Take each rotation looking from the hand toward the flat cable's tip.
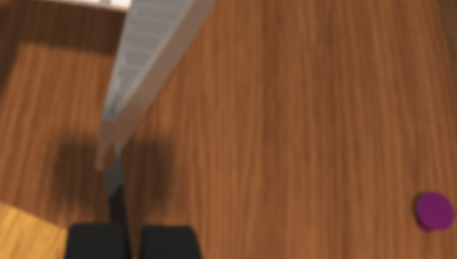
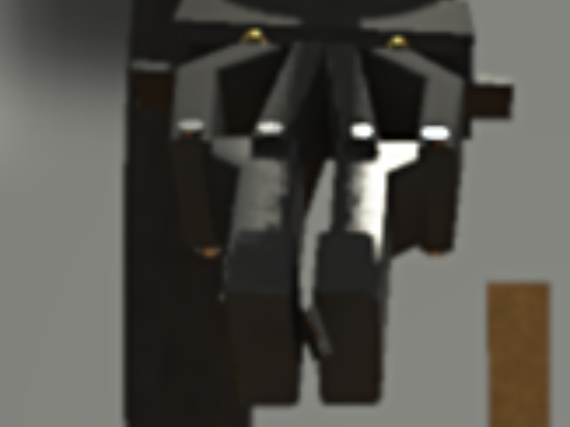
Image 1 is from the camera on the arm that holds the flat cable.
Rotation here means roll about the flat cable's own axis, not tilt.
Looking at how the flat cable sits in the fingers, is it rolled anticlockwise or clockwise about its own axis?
clockwise
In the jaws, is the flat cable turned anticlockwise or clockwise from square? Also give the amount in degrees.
clockwise, 18 deg
